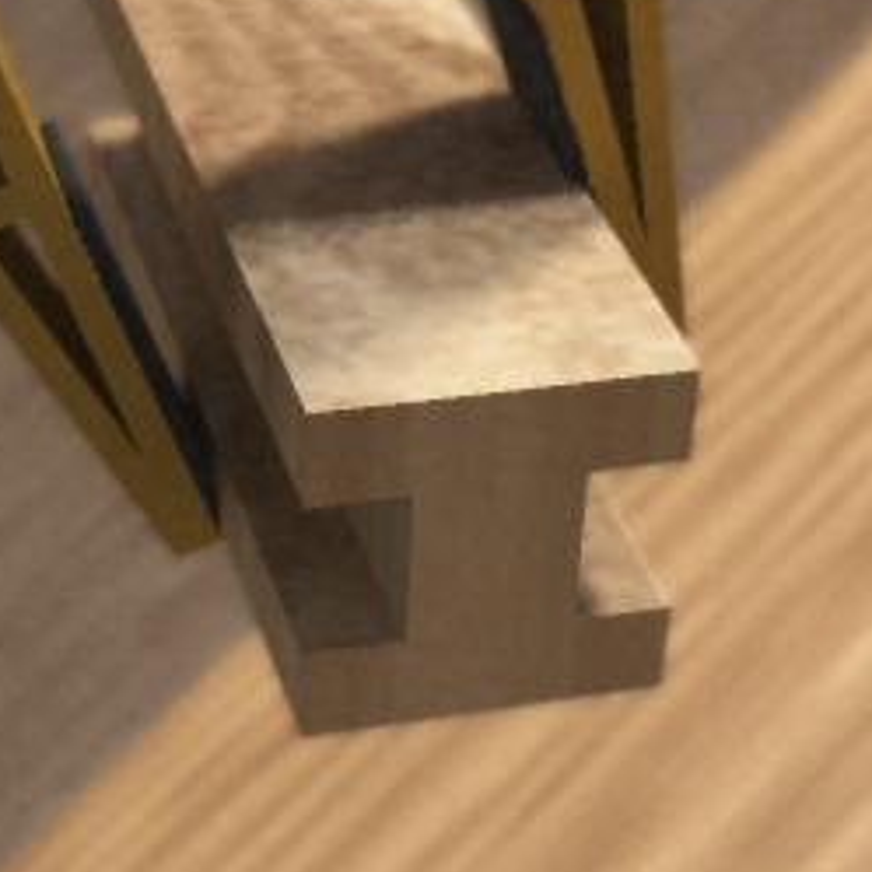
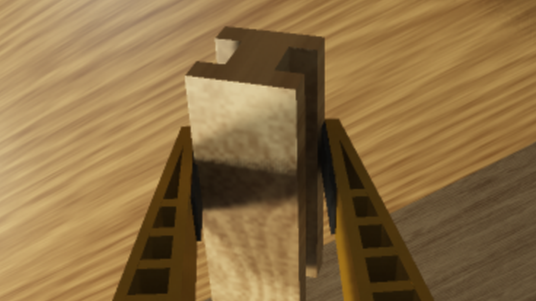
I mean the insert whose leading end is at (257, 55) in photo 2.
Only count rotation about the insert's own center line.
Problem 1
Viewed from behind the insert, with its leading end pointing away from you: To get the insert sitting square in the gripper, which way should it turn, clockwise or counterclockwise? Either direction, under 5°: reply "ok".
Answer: clockwise
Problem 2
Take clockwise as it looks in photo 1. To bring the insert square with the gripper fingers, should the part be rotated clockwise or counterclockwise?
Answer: counterclockwise
